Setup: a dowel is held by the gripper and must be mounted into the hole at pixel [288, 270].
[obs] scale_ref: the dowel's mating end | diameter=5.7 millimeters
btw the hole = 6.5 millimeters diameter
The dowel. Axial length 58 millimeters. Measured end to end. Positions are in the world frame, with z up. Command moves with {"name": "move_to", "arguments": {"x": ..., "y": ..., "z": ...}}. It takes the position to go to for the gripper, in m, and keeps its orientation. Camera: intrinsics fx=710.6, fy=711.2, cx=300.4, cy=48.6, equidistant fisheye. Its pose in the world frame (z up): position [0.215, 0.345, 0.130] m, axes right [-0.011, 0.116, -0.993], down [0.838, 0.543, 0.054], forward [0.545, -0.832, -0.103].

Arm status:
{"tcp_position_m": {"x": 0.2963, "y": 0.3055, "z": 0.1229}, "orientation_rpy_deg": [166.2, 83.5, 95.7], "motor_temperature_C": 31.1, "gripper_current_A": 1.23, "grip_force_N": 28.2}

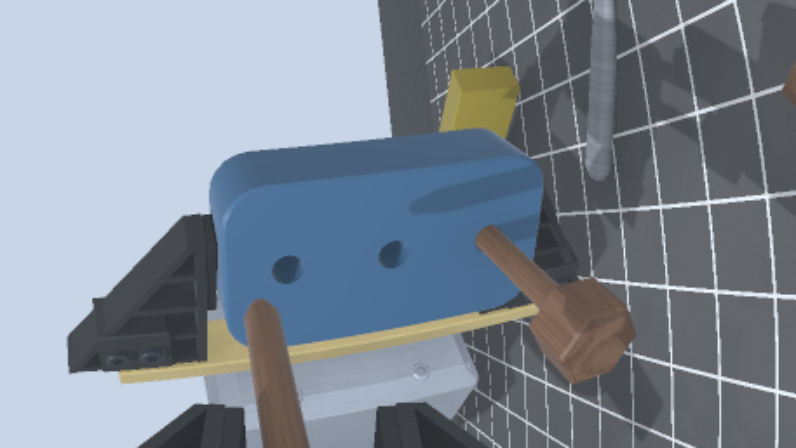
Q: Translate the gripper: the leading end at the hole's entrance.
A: {"name": "move_to", "arguments": {"x": 0.3104, "y": 0.2868, "z": 0.1165}}
